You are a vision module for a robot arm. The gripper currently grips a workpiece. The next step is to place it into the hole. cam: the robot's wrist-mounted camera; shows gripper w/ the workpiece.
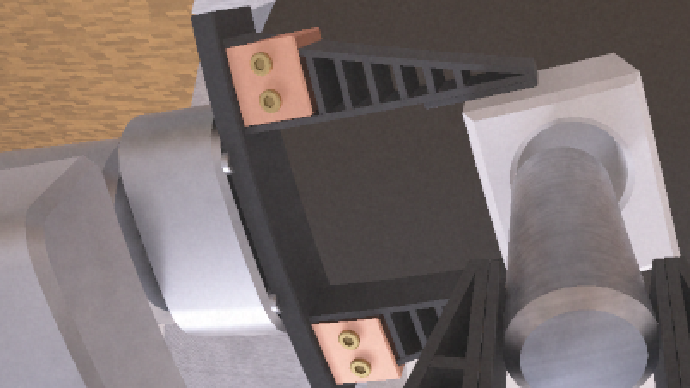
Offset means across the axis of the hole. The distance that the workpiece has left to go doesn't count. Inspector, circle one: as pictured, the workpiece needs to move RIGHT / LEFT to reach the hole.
Right

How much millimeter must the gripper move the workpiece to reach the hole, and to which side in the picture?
3 mm to the right

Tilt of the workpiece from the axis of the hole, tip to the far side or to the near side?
Near side

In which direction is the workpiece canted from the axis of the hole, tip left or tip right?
Right

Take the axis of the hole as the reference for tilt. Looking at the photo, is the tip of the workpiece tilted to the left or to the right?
To the right.

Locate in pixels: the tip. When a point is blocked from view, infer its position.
(561, 189)

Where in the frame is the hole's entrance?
(573, 177)

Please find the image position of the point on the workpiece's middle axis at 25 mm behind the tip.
(569, 248)

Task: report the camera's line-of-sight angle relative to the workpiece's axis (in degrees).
22.0 deg

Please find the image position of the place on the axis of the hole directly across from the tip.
(575, 182)

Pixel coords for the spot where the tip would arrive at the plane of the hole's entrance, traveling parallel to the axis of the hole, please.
(560, 184)
